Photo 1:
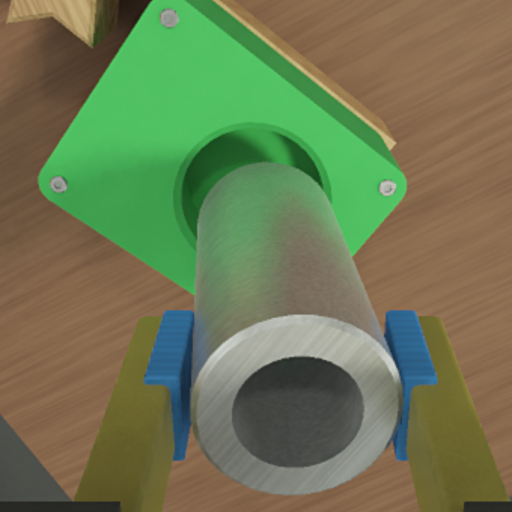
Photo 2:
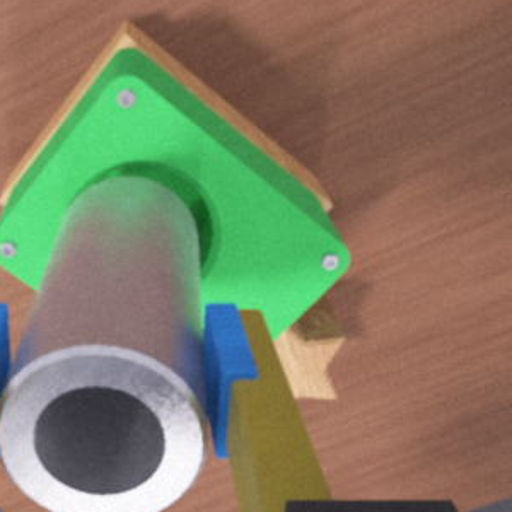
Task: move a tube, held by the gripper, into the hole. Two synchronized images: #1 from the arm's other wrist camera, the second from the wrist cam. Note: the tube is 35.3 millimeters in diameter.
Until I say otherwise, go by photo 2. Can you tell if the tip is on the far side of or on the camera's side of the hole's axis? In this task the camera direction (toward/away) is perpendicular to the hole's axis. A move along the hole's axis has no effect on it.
Camera's side

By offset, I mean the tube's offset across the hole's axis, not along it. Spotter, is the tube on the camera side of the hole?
Yes

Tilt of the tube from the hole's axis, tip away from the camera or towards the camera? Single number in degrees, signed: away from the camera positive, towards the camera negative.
0

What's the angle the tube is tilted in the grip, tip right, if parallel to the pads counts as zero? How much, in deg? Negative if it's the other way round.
5

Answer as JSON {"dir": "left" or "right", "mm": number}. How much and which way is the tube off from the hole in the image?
{"dir": "left", "mm": 3}

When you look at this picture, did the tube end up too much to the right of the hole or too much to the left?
left

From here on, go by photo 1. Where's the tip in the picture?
[266, 229]

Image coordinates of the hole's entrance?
[252, 201]

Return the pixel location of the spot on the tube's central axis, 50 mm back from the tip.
[281, 315]

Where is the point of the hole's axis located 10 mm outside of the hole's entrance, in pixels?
[252, 214]

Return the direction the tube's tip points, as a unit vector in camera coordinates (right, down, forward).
[-0.08, -0.46, 0.88]

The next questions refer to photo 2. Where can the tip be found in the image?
[128, 243]

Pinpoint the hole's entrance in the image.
[141, 238]

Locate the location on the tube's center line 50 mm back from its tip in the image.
[114, 337]

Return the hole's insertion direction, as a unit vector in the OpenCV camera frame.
[0.04, -0.46, 0.89]

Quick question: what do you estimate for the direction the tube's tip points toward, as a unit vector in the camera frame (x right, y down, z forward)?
[0.08, -0.46, 0.88]

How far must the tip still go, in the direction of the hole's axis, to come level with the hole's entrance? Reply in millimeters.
12 mm

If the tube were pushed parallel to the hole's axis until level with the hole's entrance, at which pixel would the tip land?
[128, 226]

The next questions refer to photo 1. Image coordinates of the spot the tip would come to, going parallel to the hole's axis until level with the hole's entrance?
[265, 213]
